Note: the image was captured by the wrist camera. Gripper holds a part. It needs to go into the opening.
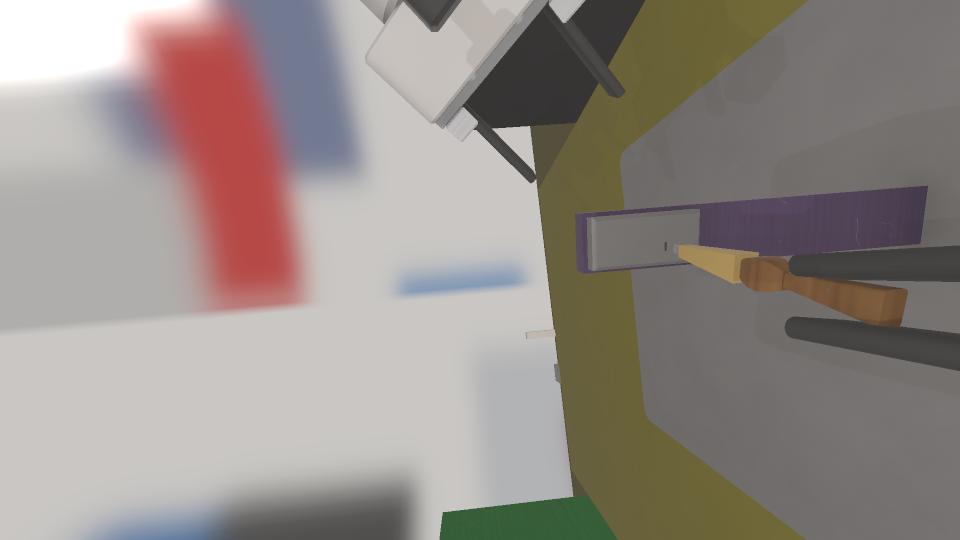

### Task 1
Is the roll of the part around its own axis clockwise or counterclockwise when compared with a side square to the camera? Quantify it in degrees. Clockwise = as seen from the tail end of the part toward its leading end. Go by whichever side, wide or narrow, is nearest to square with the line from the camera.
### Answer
Unclear from this view: probably between 1 deg clockwise and 28 deg counterclockwise. I'd look again from closer, or from another side.
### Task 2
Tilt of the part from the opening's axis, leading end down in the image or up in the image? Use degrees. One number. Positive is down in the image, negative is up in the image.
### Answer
-4
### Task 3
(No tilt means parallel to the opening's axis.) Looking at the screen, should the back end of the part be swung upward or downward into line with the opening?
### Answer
upward
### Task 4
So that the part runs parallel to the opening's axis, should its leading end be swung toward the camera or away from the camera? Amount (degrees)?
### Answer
Away, 1 deg
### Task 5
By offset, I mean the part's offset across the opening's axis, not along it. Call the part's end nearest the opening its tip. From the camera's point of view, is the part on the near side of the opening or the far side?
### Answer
The near side.
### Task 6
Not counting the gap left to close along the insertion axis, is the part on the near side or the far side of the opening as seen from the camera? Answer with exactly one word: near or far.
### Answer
near
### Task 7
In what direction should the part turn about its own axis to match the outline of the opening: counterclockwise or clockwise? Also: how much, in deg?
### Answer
Unclear from this view: somewhere between 6 deg clockwise and 23 deg counterclockwise. A closer look or another angle would help.
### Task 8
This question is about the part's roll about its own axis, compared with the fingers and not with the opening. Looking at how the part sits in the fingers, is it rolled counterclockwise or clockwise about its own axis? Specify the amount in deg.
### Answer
Hard to tell from this view: probably between 14 deg clockwise and 15 deg counterclockwise. I'd look again from closer, or from another side.
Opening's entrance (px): (665, 246)
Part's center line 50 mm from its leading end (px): (780, 277)
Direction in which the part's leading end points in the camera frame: [-0.07, -0.23, 0.97]
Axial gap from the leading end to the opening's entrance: 10.1 mm
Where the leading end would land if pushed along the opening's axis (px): (661, 246)
